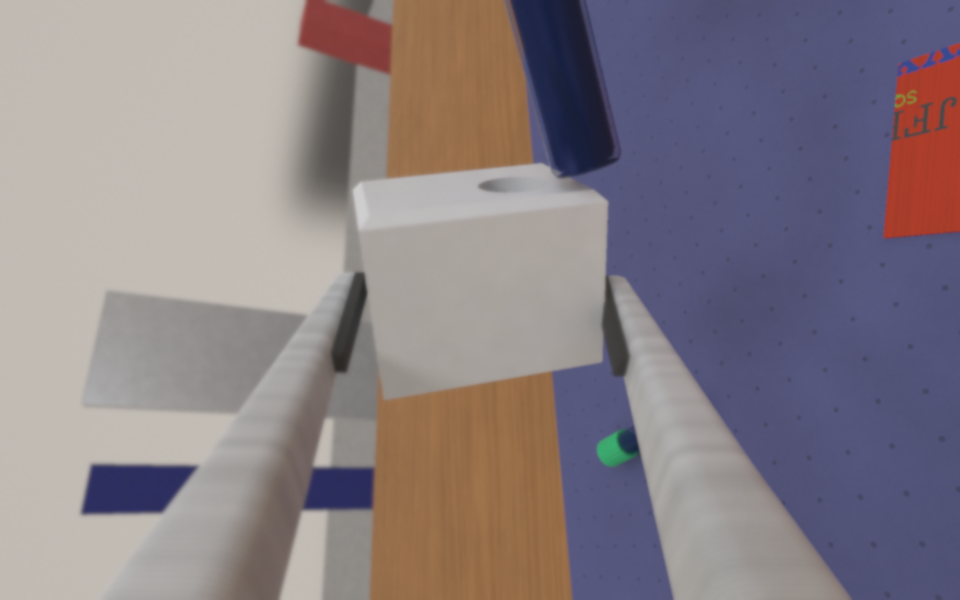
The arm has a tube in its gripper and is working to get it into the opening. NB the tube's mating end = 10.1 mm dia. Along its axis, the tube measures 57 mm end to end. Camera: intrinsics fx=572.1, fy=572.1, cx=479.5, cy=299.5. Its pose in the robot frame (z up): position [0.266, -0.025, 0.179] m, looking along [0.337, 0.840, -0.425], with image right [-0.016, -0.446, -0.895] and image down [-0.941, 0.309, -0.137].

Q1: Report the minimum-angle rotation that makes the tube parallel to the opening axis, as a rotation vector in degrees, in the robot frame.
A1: [10, 7, -10]
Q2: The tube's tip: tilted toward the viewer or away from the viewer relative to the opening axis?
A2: toward
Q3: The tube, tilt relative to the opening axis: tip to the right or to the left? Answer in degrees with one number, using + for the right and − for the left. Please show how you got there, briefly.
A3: Tip at (587, 168)
20 mm back along its center line: (550, 21)
If it were straight, that would be at (590, 12)
The difference has a component of 40.3 px to the left
At about 7.74 px/mm, that's 40.3 / 7.74 = 5.2 mm
Its tail end leans asin(5.2 / 20) = 15° that way, so its tip points to the right
So: 15
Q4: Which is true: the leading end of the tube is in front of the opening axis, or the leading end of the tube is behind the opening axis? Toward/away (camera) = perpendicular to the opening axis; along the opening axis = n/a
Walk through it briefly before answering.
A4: Tip at (587, 168), opening at (513, 184)
Gap along the axis ≈ 2.7 mm
Pushed straight in, it lands at (587, 186)
Its miss has a component of 4.7 px toward the viewer
Scale that way ≈ 1.51 px/mm
Offset = 4.7 / 1.51 = 3.1 mm
So: in front
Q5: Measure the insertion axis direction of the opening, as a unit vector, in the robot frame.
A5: [-0.73, 0.60, -0.35]
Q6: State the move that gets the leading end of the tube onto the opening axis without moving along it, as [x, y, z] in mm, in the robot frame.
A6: [2.7, 7.8, 7.8]
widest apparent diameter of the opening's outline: 71 px
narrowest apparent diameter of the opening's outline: 16 px
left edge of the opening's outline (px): (477, 185)
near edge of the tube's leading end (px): (589, 172)
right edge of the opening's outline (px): (548, 183)
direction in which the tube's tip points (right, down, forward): [0.30, 0.91, 0.29]
